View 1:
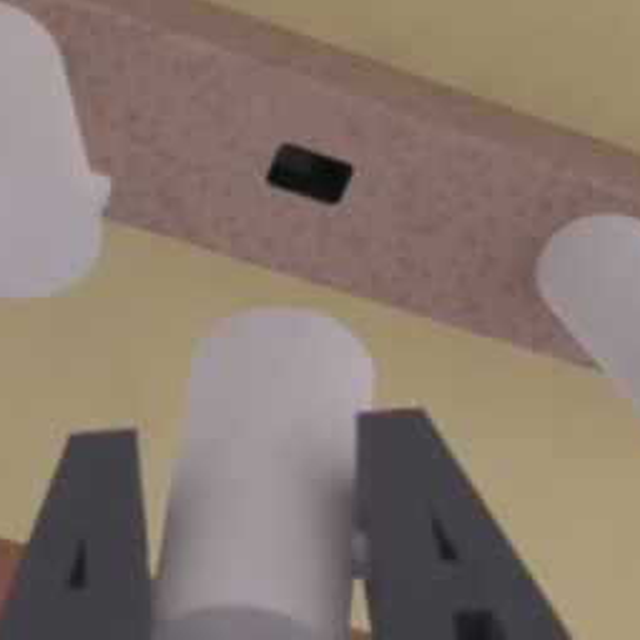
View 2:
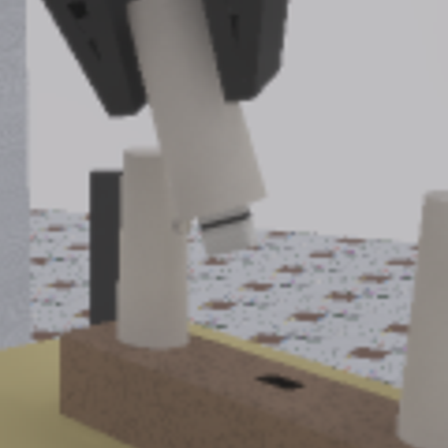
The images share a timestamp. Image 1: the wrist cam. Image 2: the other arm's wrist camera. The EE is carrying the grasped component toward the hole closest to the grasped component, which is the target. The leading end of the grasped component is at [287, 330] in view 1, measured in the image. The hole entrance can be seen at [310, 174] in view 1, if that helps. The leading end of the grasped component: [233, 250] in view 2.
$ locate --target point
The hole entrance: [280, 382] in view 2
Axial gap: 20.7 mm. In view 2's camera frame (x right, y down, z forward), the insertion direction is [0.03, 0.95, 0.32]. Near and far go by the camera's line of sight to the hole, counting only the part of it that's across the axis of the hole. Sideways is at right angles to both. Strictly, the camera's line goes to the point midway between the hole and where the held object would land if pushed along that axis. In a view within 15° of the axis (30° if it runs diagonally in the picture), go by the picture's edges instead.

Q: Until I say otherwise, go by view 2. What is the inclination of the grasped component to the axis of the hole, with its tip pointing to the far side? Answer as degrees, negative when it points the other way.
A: -5
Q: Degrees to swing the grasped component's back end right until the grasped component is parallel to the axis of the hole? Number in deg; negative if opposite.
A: 17
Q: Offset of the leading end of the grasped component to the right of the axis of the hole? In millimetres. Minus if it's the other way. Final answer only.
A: -7.9
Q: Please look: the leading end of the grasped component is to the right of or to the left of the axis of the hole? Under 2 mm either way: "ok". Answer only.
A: Left
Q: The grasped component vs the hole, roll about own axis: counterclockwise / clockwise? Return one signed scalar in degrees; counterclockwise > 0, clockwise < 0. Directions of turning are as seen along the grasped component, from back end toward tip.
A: 26
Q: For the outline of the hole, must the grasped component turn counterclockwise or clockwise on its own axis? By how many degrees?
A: Clockwise, 26°
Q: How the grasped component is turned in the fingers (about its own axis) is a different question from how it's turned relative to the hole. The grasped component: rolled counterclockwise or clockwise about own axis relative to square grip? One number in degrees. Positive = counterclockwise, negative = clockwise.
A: -1
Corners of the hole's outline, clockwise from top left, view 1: [281, 140], [357, 165], [337, 207], [262, 183]
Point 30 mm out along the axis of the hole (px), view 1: [408, 335]
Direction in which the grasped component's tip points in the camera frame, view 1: [0.14, -0.35, 0.93]
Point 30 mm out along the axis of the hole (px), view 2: [290, 188]
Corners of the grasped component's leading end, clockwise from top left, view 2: [206, 258], [216, 253], [260, 242], [250, 248]
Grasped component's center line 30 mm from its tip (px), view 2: [180, 54]
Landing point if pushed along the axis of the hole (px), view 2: [228, 381]
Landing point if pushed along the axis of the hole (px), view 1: [234, 220]
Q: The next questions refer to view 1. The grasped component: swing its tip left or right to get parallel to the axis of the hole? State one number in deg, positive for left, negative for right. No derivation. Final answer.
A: 16
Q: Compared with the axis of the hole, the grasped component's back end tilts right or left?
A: Left
